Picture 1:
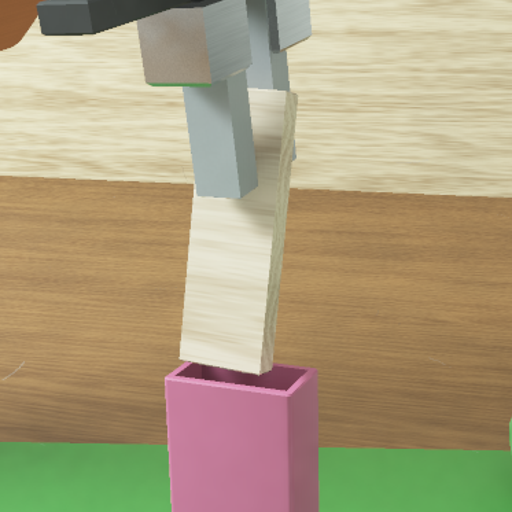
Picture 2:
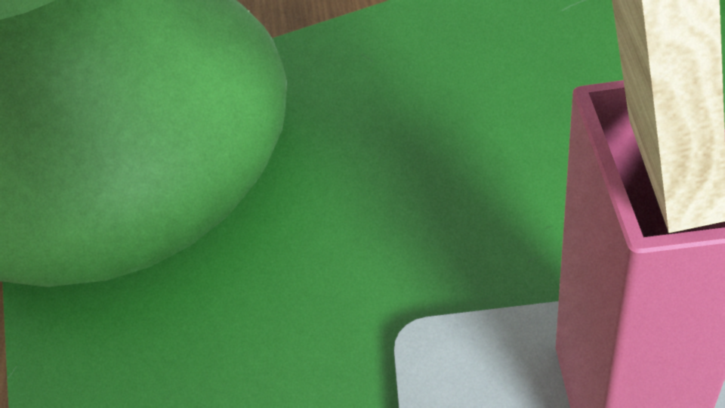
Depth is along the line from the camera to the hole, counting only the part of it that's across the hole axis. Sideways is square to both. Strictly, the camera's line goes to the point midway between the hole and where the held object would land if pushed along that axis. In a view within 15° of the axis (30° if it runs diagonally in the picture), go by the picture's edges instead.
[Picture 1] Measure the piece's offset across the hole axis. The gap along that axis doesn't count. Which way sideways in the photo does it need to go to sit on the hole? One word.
right
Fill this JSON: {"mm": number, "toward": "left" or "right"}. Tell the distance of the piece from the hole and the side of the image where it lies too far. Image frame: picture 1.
{"mm": 4, "toward": "left"}
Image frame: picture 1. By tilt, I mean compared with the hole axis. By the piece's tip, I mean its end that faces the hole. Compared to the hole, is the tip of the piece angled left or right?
Left.
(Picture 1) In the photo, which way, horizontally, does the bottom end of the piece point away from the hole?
Left
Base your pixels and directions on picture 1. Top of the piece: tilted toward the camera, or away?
Away
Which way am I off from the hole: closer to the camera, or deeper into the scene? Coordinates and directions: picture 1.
Deeper into the scene.
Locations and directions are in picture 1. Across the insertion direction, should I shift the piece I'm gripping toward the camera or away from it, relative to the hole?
I should shift it toward the camera.
